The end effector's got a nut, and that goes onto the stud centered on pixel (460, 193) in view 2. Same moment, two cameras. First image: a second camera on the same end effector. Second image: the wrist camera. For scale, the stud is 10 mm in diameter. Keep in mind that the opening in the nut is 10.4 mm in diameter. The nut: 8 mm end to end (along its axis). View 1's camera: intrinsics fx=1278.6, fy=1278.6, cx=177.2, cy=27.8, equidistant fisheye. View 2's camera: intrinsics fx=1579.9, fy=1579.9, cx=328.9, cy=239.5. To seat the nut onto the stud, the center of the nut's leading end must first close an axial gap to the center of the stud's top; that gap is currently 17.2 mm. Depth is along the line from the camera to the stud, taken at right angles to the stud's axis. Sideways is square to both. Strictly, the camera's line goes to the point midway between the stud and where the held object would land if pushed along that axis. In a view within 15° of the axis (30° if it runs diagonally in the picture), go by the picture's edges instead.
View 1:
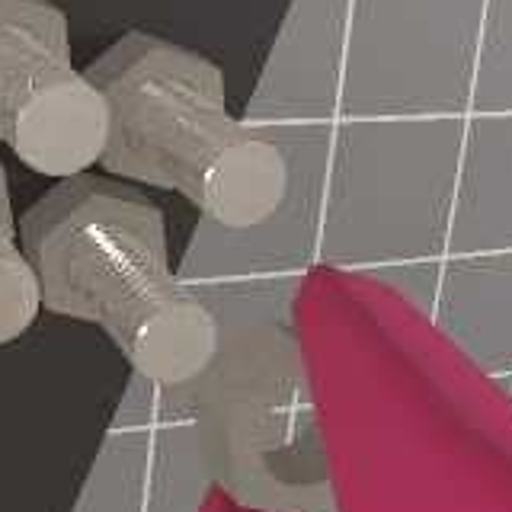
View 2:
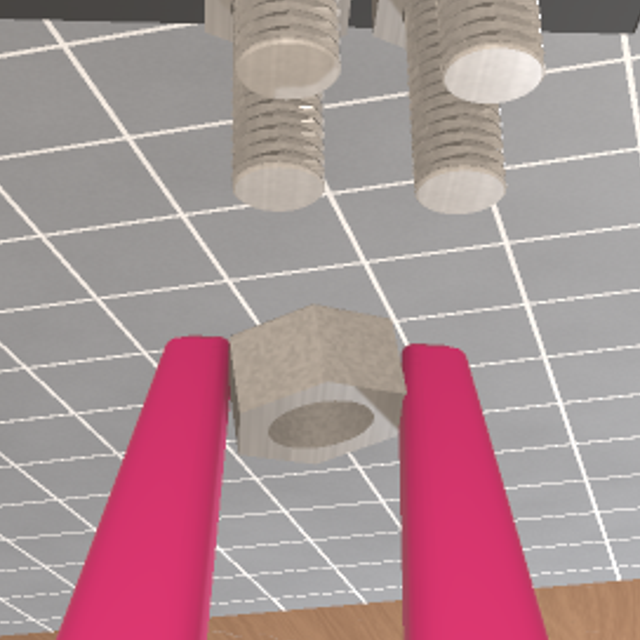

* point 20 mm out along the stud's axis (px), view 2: [472, 368]

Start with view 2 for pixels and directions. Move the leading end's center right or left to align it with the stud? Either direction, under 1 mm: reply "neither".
right

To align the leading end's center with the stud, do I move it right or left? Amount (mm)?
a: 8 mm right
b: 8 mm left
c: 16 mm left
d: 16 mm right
d
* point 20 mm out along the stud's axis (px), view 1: [340, 262]
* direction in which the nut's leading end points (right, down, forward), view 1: [-0.37, -0.09, 0.92]
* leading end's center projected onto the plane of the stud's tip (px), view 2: [305, 198]
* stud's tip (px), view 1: [246, 186]
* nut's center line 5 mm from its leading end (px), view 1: [295, 421]
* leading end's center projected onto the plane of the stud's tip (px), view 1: [200, 325]
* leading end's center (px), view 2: [308, 348]
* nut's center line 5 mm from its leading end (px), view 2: [315, 392]

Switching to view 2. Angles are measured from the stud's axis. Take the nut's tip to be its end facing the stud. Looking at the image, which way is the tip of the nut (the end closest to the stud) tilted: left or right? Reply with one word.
left

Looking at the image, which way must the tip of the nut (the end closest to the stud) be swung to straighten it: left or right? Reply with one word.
right

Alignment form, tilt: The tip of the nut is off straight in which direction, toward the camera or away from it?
The tip is off straight by 3° away from the camera.

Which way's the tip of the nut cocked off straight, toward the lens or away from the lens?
Away
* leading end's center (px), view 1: [271, 402]

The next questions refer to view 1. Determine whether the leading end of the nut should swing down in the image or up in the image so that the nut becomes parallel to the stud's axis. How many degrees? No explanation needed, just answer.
up, 5 deg

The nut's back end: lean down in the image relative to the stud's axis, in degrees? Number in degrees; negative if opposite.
-5
